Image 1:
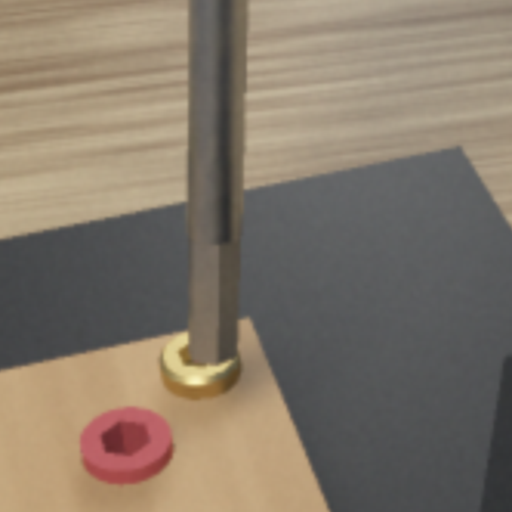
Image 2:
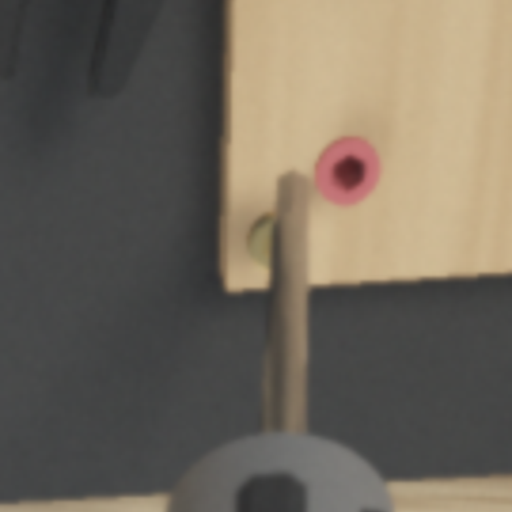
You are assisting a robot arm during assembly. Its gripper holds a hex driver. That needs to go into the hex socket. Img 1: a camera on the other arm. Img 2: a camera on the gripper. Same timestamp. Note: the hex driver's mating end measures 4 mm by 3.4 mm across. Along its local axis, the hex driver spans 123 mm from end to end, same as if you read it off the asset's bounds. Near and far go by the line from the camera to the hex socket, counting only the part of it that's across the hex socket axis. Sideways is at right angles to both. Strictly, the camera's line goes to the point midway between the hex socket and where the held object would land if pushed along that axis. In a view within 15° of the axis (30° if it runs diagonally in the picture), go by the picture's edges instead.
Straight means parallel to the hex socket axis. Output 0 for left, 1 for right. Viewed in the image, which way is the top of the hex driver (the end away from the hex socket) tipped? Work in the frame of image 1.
1

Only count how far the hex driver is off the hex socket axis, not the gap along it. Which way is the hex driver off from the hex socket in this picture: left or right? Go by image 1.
right

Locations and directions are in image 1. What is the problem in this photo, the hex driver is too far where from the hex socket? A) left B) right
B

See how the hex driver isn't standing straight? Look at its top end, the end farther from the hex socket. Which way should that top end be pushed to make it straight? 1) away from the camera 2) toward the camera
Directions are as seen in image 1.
2

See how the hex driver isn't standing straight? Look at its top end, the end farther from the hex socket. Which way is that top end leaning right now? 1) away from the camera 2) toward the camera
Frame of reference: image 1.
1

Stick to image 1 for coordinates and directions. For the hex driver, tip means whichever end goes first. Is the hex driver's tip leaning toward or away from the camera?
It's leaning toward the camera.
